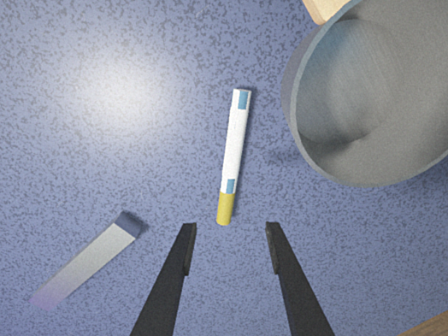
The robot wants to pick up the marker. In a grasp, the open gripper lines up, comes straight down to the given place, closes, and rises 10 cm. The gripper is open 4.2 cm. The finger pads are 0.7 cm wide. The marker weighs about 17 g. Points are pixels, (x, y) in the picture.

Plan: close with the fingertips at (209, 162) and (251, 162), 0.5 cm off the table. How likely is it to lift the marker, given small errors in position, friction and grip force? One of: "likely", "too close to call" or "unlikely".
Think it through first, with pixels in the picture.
Way in: clear.
The fingers overlap it by 1.1 cm from their tips.
Width at the pads: 1.6 cm
Once gripped, the pads press on it about 5° from head-on.
Weight: about 17 g
Center of mass: (231, 164), 0.1 cm horizontally from the middle of where it's gripped
The pads can hold that.
Answer: likely
